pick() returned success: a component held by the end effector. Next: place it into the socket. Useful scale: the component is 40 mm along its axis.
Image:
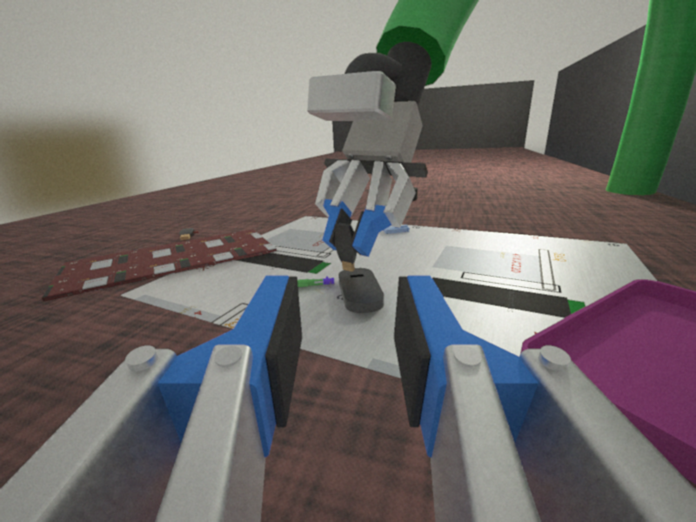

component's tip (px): (348, 269)
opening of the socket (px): (356, 275)
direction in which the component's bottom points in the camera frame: [0.09, 0.86, 0.50]
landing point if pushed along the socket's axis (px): (348, 273)
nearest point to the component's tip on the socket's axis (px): (356, 271)
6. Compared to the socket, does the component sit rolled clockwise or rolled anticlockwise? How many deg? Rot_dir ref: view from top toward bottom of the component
Unclear from this view: probably between 54 deg clockwise and 16 deg clockwise. A closer look or another angle would help.
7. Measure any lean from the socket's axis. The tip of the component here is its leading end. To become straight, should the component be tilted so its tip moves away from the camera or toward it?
It should be tilted so its tip moves toward the camera.
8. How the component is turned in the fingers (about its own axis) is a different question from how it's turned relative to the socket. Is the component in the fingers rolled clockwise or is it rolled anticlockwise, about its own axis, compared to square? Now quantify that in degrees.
Can't tell exactly from this view: somewhere between 18 deg clockwise and 21 deg anticlockwise. A closer look or another angle would help.
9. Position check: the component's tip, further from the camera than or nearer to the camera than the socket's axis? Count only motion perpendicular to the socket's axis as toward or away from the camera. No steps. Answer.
further
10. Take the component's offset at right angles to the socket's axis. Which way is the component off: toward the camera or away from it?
Away from the camera, 4.9 mm.
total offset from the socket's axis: 8.1 mm
